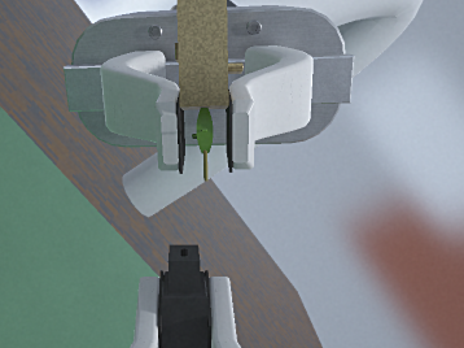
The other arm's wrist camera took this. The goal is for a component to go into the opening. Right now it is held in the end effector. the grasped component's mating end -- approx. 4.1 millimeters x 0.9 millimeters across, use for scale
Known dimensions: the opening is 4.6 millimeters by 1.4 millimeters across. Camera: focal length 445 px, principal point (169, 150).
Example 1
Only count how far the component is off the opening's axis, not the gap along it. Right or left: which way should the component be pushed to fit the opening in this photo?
It should be pushed to the left.
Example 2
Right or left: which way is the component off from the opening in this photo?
It's off to the right.
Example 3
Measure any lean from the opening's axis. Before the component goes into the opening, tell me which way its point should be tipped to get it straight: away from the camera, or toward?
Away
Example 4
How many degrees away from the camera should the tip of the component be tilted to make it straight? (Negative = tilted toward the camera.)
6°
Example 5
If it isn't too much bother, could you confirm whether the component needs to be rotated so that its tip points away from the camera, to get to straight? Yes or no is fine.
Yes
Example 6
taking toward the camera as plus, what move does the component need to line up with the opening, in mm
+3.4 mm
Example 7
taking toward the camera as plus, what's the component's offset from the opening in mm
-3.4 mm
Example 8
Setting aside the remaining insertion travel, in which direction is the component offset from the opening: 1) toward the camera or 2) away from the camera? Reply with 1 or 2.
2
